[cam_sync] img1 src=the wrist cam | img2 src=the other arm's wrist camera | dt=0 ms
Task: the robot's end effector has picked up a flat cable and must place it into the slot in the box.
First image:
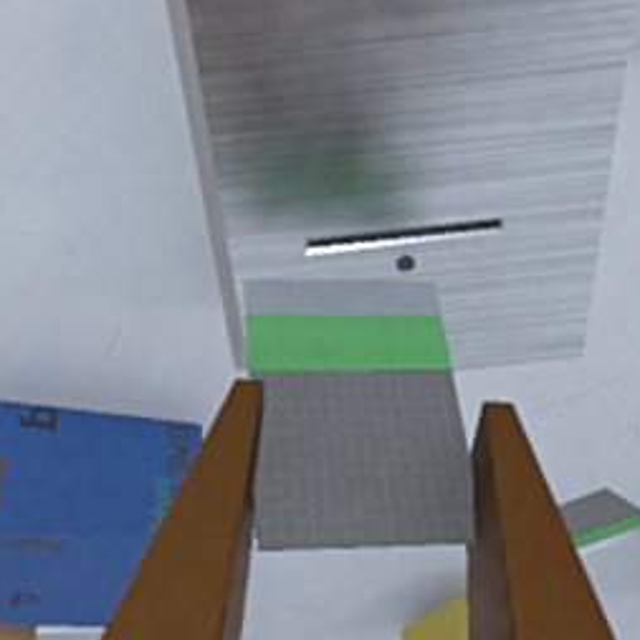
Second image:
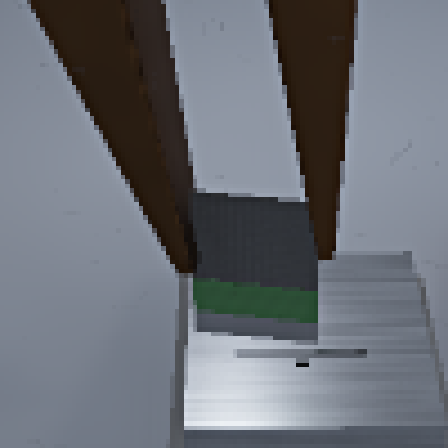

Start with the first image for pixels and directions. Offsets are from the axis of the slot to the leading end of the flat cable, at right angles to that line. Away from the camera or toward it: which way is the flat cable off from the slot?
away

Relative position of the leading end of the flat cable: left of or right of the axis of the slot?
left

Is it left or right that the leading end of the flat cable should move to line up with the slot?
right

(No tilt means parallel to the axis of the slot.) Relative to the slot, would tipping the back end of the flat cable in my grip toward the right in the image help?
Yes

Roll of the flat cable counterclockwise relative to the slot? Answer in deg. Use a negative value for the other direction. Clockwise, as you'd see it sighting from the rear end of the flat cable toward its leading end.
-11

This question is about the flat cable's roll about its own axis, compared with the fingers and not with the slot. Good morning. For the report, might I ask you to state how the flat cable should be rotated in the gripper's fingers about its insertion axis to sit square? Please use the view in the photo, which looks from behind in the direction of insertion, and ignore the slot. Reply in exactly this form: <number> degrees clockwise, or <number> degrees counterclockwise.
7 degrees counterclockwise

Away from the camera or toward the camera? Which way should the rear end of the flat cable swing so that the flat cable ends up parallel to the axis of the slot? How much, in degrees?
toward, 10°

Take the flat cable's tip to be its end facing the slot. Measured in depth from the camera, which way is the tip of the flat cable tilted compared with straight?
Toward the camera
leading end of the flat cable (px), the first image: (340, 281)
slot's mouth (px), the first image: (404, 236)
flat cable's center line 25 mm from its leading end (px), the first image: (372, 535)
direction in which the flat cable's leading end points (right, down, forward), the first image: [-0.08, -0.73, 0.67]
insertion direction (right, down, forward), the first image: [-0.08, -0.60, 0.79]
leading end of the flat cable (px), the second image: (256, 336)
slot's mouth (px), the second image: (301, 353)
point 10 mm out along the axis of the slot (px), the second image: (301, 296)
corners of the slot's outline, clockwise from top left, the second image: (237, 351), (364, 351), (365, 355), (237, 356)
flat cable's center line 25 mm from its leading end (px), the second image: (254, 201)
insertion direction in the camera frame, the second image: [-0.01, 0.91, 0.42]
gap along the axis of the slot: 3.9 mm
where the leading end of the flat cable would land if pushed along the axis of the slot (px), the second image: (256, 358)
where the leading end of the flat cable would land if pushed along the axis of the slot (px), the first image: (336, 254)

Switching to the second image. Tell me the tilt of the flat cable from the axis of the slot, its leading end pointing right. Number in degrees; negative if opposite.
0
